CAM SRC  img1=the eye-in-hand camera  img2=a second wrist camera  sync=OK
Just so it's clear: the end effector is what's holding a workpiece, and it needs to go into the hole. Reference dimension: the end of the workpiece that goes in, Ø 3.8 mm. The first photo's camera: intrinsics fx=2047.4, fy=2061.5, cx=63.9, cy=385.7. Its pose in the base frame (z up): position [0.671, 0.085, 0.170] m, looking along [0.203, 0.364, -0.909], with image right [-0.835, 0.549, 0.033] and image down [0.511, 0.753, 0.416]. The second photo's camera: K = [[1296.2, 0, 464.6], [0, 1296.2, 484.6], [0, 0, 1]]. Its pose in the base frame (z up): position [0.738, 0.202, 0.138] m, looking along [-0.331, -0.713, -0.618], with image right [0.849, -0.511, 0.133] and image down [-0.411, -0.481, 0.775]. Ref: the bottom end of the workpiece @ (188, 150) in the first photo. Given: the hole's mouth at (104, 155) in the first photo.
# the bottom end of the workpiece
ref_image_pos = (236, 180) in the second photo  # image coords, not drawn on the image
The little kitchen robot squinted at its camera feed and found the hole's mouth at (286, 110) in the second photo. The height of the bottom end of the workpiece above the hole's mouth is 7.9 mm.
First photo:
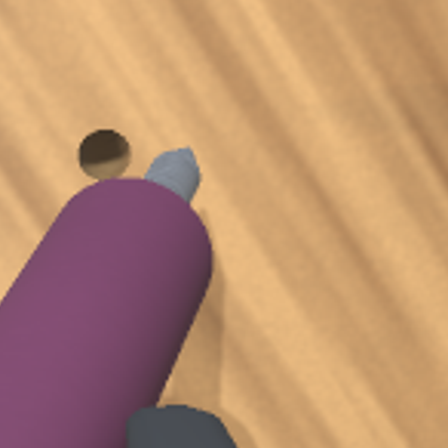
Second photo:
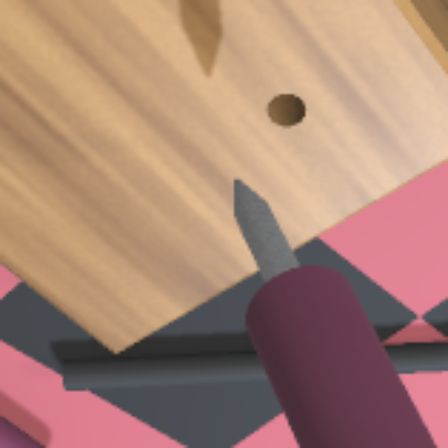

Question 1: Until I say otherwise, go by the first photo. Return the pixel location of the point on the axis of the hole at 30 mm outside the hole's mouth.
(128, 300)
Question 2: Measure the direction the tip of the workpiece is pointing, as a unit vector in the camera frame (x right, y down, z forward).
[0.23, -0.42, 0.88]
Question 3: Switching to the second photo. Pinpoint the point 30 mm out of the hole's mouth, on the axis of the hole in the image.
(301, 300)
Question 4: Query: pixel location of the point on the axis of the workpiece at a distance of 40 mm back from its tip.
(365, 444)
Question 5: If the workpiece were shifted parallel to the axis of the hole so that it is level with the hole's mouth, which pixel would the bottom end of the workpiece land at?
(234, 135)
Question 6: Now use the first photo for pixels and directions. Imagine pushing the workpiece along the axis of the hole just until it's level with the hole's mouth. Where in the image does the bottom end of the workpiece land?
(179, 118)
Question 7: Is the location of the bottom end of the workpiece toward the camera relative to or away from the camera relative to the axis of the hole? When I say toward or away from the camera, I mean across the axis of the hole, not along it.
Toward
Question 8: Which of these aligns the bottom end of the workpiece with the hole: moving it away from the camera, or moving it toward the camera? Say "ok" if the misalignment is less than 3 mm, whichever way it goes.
ok
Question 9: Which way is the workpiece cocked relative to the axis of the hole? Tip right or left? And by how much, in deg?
Right, 15°
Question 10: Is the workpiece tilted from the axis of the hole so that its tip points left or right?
Right
